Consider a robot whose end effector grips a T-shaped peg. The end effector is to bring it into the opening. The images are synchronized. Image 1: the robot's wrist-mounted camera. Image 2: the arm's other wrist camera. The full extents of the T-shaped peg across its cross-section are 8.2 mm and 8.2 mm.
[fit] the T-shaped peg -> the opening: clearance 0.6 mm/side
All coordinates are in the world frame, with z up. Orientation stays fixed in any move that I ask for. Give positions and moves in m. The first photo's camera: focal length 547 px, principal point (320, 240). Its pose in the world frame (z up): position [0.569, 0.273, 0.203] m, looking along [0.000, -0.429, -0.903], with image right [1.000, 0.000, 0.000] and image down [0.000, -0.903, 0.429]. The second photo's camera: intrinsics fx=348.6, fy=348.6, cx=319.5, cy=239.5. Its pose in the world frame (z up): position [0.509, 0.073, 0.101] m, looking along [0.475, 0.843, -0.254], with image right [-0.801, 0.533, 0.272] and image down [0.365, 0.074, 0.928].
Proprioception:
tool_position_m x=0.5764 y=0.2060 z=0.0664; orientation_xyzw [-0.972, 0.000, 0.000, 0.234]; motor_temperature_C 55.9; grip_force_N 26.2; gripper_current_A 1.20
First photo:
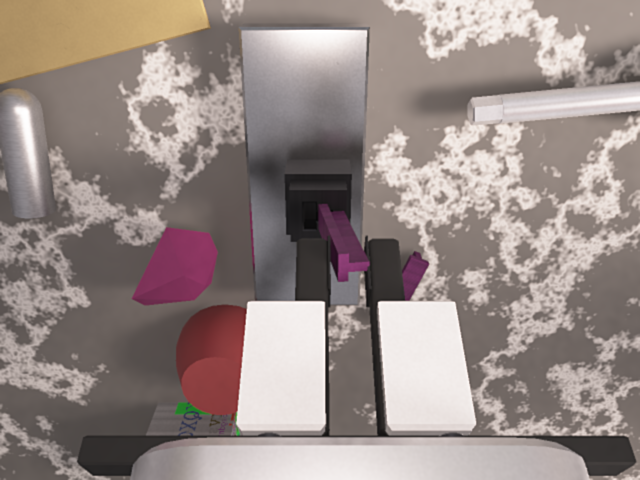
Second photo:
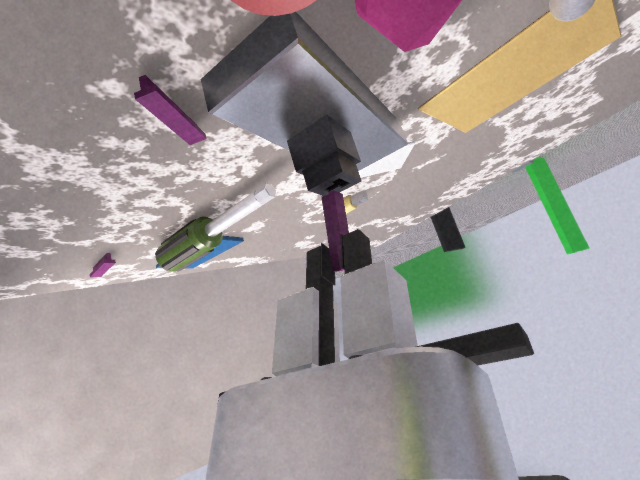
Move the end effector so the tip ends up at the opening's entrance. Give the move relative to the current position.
x=-0.0041 y=-0.0012 z=-0.0021

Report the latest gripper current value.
1.20 A
